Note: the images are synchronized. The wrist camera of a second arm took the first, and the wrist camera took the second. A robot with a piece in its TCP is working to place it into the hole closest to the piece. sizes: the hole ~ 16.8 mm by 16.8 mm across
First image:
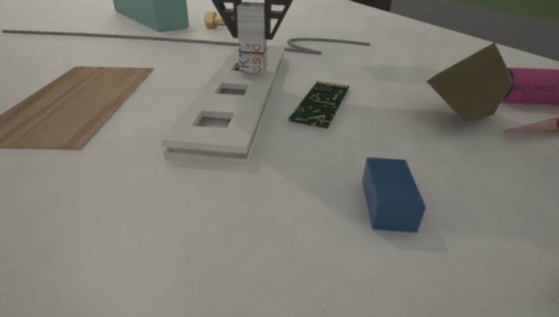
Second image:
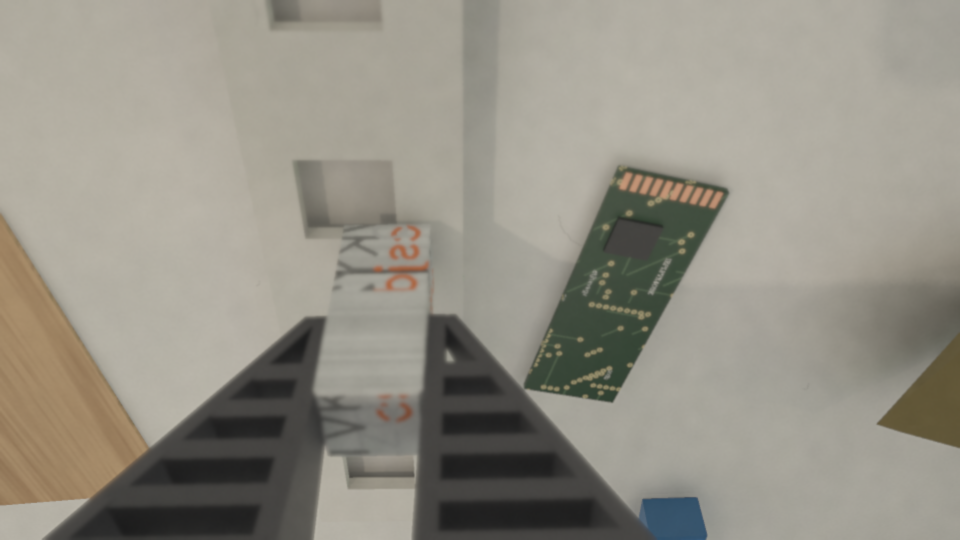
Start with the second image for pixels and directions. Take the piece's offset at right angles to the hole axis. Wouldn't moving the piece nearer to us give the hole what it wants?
Yes

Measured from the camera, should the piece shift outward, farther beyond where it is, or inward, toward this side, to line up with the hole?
Inward

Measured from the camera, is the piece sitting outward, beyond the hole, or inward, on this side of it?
Outward

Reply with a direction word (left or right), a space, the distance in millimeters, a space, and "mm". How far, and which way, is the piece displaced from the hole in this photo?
right 9.0 mm
